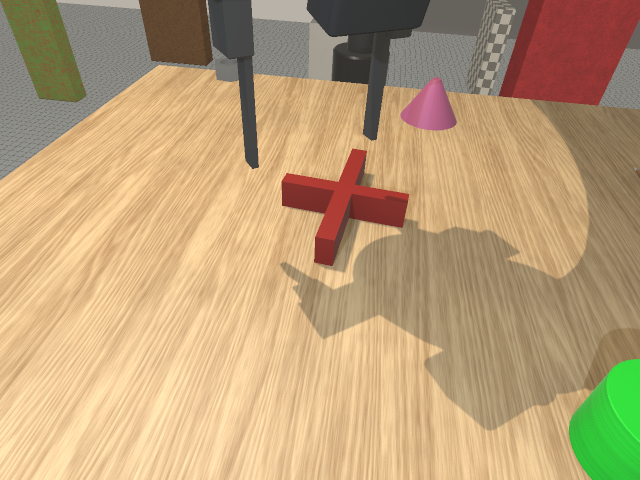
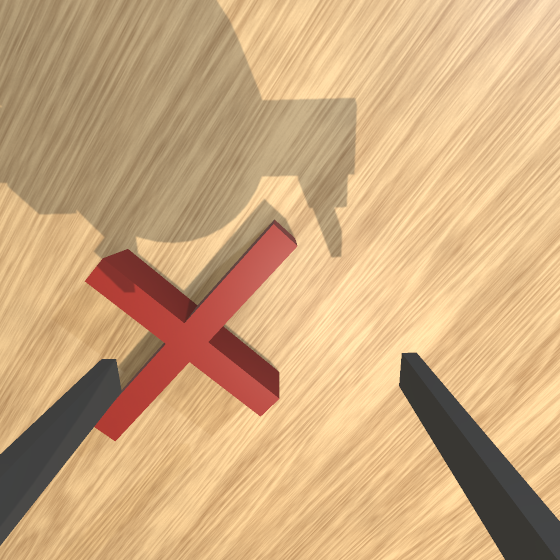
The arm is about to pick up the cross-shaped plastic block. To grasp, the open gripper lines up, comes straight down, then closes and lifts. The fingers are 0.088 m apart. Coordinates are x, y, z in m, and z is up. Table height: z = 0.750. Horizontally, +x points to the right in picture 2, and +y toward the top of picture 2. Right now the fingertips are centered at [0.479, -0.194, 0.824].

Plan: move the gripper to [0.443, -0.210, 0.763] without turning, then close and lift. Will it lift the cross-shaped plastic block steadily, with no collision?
Yes.

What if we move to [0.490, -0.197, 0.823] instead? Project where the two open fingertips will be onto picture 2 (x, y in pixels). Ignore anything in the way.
[156, 379] and [430, 373]

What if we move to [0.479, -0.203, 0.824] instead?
[123, 399] and [397, 393]
